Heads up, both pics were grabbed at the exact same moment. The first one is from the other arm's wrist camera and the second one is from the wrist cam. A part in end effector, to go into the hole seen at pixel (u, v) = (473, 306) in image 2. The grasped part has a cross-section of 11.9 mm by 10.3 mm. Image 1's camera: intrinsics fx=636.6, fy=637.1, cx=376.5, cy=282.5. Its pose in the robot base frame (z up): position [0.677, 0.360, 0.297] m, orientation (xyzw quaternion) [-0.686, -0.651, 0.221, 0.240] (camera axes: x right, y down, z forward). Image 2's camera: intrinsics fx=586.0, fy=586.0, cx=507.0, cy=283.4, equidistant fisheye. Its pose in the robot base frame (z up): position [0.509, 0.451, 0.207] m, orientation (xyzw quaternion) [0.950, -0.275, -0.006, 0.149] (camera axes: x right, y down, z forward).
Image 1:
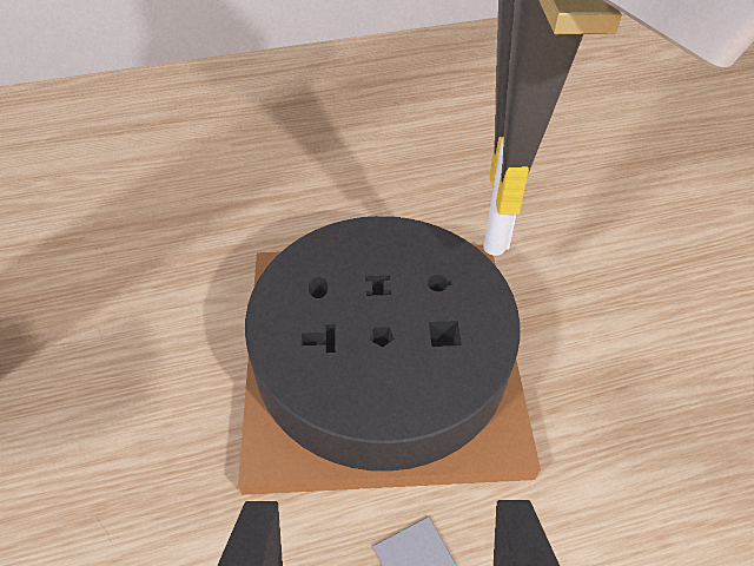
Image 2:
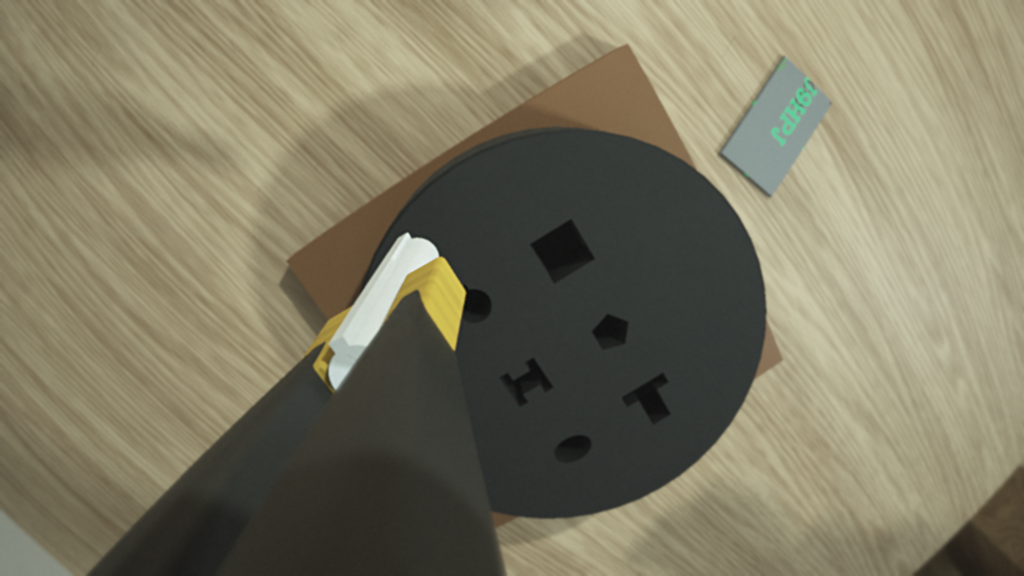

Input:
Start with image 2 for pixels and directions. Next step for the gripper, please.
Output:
Tilt the part's rear end 3.7° to the right and 3.2° nearer to the camera, pivoting on its tip. Shift the part 16 mm to the right and 19 mm further from the camera. Then guide it straight in.
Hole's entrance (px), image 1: (437, 283)
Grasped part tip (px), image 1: (494, 247)
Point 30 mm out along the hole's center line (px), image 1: (443, 243)
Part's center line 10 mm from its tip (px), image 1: (497, 232)
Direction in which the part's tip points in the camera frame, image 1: [0.00, 0.68, 0.73]
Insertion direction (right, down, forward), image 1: [-0.01, 0.62, 0.79]
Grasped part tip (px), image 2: (417, 258)
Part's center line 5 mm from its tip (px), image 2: (414, 264)
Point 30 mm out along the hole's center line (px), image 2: (475, 345)
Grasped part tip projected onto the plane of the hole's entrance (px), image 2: (424, 236)
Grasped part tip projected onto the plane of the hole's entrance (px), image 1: (486, 280)

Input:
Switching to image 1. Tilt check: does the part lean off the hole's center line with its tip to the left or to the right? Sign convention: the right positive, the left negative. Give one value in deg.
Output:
1.6
